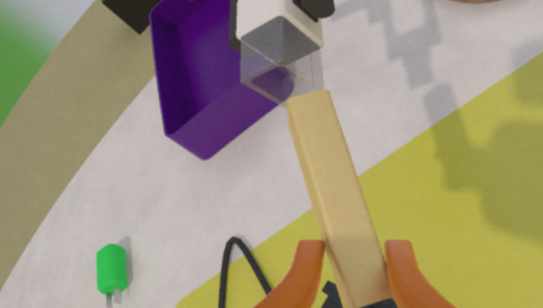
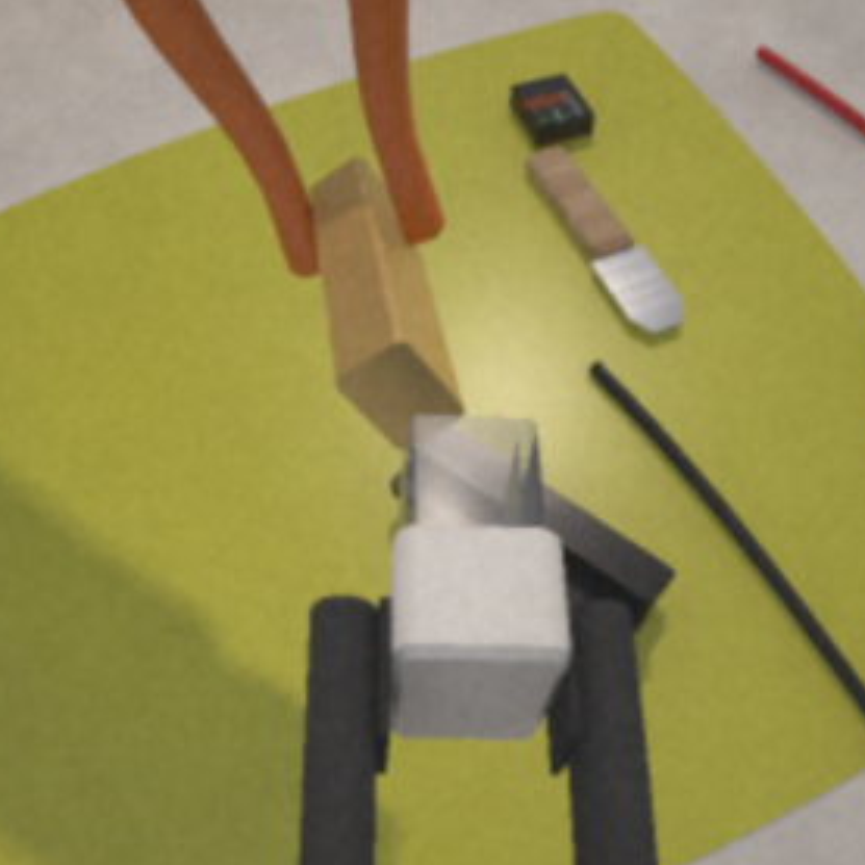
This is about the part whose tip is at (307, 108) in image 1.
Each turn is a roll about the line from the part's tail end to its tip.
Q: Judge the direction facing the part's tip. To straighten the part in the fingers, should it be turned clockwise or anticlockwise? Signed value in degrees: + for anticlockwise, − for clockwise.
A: -7

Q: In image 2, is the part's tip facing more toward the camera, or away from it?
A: toward
